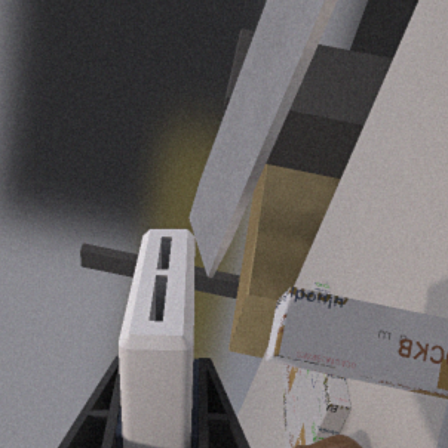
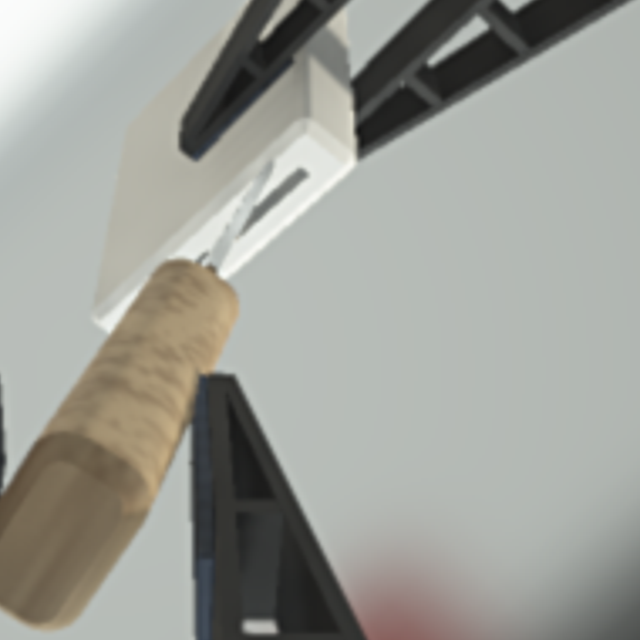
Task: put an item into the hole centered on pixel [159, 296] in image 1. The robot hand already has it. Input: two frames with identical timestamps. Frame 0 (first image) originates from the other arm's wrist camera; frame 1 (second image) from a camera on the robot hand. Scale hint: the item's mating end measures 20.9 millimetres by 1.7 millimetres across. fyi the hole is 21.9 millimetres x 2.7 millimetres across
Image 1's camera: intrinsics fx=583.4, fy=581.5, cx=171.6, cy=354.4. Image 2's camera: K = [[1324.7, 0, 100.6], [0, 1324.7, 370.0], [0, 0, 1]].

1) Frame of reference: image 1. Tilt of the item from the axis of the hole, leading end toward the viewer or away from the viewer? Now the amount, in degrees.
Away, 10°
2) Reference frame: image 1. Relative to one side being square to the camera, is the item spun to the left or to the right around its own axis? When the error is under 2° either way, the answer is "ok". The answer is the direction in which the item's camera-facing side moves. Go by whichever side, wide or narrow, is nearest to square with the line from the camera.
Right
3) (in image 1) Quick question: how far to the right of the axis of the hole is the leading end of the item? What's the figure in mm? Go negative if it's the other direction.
7.9
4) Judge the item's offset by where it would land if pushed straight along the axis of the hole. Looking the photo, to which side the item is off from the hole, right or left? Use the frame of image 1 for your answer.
Right
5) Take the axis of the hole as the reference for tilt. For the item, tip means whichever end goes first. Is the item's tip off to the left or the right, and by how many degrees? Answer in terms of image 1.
The left, 17°
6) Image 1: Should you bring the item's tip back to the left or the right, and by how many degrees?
The right, 17°
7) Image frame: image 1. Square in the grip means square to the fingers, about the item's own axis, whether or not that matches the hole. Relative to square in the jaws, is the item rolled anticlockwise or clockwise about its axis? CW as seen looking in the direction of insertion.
Clockwise
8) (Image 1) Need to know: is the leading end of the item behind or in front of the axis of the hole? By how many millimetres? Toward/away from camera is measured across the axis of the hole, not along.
In front, 3.7 mm
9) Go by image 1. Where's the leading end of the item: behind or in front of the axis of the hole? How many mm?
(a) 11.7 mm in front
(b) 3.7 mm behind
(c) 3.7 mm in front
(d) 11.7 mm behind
c
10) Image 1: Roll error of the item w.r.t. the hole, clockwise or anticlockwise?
Anticlockwise
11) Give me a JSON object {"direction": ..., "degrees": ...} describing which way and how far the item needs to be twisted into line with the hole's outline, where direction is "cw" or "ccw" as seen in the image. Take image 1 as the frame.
{"direction": "cw", "degrees": 12}
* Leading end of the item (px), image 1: [199, 245]
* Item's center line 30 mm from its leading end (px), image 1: [263, 86]
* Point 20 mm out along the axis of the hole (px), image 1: [158, 199]
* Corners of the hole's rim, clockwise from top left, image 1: [155, 274], [168, 274], [163, 321], [148, 321]
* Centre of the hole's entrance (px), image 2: [262, 208]
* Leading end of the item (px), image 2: [241, 209]
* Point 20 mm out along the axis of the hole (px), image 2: [260, 273]
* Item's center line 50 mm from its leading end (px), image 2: [188, 301]
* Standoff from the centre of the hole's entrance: 12.4 mm
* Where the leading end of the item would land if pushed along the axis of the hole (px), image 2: [243, 170]
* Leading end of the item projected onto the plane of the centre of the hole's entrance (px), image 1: [197, 304]
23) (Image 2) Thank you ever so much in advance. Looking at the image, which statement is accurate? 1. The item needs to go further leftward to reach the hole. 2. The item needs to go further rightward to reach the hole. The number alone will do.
2
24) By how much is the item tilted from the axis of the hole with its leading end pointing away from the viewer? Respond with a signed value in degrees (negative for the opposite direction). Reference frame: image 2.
19
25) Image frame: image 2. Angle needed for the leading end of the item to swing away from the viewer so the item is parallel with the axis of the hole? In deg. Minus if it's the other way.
-19
